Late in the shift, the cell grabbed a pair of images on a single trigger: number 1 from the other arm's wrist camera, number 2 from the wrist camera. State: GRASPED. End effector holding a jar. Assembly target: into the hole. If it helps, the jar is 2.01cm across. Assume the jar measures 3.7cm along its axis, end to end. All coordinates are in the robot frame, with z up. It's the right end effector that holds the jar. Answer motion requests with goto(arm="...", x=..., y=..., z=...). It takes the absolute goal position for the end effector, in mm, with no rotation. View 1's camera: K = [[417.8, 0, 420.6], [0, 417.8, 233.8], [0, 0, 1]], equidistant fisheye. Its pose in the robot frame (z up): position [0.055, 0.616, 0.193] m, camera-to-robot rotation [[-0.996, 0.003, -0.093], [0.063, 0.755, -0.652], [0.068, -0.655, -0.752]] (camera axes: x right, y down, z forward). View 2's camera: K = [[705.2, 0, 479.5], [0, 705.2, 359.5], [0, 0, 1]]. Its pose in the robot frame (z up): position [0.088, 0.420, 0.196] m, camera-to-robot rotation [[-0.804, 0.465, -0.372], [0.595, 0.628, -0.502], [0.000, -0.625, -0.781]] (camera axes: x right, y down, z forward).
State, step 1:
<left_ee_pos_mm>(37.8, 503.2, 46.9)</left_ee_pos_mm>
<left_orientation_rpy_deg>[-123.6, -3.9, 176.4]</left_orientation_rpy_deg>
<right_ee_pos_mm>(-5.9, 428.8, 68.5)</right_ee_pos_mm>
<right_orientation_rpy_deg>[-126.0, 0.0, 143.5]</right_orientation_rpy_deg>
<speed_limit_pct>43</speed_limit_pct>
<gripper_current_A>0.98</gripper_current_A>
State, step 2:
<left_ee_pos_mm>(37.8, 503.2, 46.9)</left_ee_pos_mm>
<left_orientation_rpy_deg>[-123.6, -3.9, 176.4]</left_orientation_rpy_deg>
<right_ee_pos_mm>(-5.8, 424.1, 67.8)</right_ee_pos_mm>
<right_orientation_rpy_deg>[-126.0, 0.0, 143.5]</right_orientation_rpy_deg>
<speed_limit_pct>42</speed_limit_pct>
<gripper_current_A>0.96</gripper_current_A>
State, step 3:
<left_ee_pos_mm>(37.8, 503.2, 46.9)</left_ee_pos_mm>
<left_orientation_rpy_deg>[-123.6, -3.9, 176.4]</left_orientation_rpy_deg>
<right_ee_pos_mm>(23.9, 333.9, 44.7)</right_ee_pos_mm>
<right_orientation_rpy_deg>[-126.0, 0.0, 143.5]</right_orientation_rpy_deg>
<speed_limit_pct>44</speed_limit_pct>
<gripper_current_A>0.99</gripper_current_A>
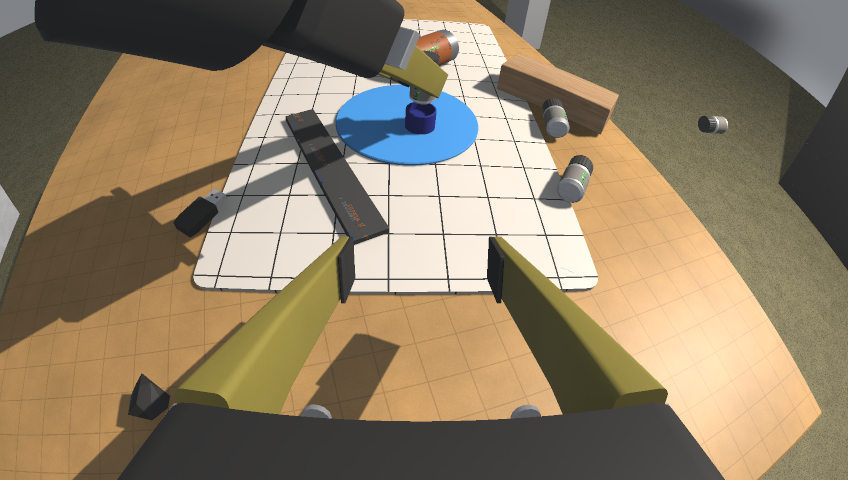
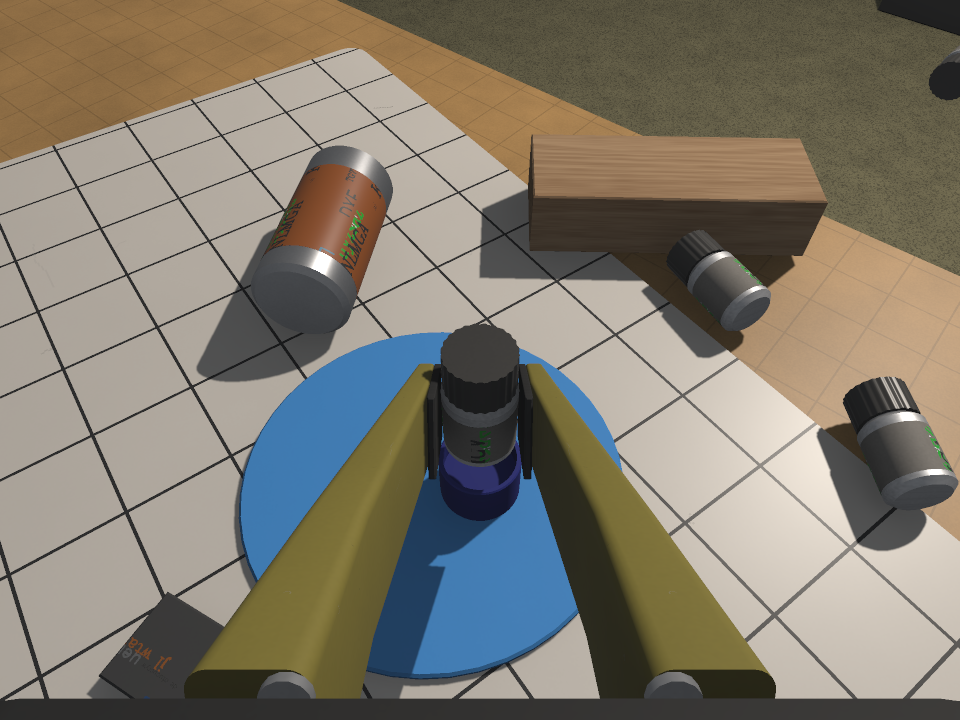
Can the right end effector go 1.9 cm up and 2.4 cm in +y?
goto(arm="right", x=23.9, y=357.9, z=63.7)
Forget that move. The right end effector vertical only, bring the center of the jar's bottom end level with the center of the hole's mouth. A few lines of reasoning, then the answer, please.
Now at (23.9, 333.9, 44.7)
Move by (0.0, 0.0, -8.6)
x: 23.9 + 0.0 = 23.9
y: 333.9 + 0.0 = 333.9
z: 44.7 - 8.6 = 36.1
=> goto(arm="right", x=23.9, y=333.9, z=36.1)
